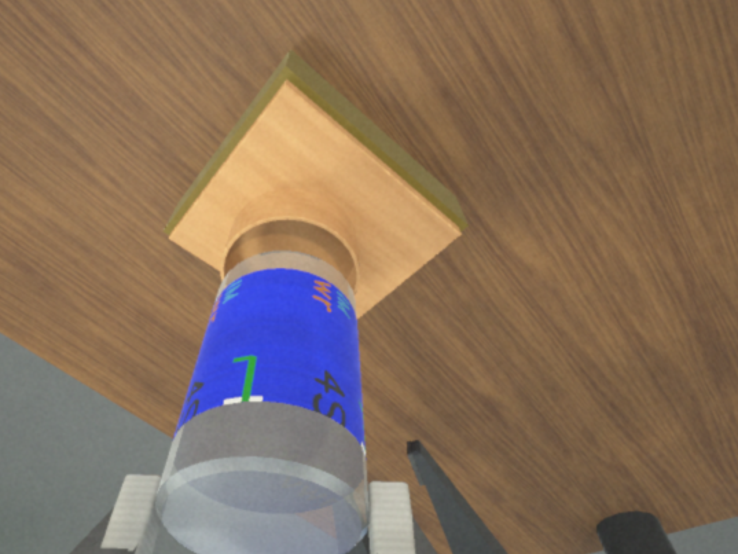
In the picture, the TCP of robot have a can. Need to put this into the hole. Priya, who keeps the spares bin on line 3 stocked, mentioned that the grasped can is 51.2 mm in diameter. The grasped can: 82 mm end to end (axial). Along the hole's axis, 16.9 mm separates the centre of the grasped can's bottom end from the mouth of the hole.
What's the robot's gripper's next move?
It's lined up and straight, so push it straight in.
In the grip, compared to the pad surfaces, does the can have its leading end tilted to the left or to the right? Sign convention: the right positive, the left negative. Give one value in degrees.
-0.1
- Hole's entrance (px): (289, 277)
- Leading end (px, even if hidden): (286, 305)
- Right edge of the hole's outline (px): (355, 285)
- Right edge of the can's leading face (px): (349, 312)
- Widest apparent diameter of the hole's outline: 133 px
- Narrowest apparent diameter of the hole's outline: 106 px
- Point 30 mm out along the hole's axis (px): (283, 329)
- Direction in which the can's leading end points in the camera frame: [0.05, -0.61, 0.79]
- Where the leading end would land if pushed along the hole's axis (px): (289, 278)
